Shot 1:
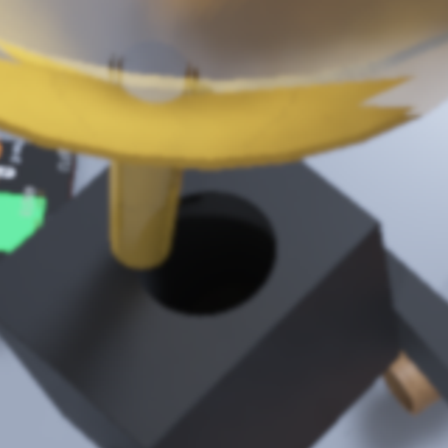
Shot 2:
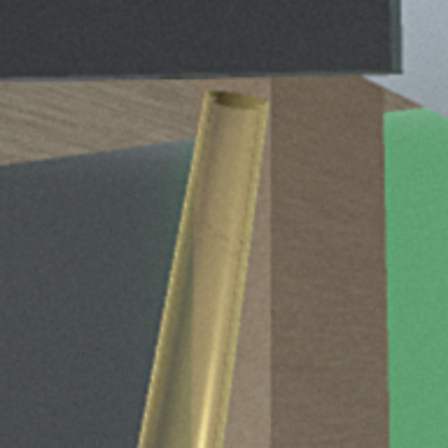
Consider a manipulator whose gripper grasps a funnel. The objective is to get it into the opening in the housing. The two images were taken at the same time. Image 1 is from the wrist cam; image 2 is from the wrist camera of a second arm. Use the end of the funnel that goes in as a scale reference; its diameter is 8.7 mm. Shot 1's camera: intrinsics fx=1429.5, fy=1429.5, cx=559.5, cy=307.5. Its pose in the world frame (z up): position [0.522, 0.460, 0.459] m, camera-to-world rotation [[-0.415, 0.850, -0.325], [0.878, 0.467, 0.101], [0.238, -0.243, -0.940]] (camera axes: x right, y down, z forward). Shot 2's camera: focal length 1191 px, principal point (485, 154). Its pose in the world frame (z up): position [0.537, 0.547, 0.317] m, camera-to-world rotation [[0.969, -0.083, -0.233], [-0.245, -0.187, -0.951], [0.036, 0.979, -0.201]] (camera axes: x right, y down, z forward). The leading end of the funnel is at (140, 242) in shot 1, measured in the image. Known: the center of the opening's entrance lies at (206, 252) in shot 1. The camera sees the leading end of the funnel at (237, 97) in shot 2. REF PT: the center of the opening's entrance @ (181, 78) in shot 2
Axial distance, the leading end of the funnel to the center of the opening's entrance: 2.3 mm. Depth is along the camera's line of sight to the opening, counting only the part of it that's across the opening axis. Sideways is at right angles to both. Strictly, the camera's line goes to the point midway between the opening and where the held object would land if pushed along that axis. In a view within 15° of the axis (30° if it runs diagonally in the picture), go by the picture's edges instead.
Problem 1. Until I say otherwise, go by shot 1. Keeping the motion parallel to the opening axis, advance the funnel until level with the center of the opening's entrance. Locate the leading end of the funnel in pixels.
(144, 251)
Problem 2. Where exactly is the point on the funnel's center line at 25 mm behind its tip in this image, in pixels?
(148, 142)
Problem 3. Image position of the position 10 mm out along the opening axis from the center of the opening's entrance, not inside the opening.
(191, 214)
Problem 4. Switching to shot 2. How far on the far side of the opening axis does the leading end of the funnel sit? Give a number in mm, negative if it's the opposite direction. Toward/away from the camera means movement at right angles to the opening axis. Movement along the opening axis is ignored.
4.9
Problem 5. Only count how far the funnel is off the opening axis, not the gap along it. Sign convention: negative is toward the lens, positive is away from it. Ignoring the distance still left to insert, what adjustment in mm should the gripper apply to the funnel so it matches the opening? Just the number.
-4.9
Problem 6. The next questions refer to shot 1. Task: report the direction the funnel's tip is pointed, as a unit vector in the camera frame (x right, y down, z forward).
[-0.29, 0.39, 0.87]
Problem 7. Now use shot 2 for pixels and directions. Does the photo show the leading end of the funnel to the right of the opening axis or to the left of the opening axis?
Right
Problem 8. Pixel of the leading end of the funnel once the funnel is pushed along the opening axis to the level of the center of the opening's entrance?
(236, 77)
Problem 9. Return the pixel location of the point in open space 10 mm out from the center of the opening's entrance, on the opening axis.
(184, 171)
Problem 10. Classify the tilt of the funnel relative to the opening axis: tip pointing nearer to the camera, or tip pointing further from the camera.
Further
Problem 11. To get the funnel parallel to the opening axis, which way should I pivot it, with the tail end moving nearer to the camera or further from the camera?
Further
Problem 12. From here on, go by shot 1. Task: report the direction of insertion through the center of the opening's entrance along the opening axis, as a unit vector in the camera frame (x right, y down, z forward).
[-0.04, 0.42, 0.91]
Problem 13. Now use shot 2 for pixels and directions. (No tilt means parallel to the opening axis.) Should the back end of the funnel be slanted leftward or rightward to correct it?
It should be slanted rightward.
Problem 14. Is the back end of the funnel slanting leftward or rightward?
It slants leftward.
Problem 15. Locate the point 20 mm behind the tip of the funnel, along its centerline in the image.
(208, 276)
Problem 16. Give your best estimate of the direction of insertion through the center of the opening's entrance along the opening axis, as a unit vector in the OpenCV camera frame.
[-0.02, -1.00, -0.06]
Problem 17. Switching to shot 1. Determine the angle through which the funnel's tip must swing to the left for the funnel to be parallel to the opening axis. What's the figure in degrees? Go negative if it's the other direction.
-12.7
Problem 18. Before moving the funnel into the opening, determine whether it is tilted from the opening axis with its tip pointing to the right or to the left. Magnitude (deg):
12.7° left
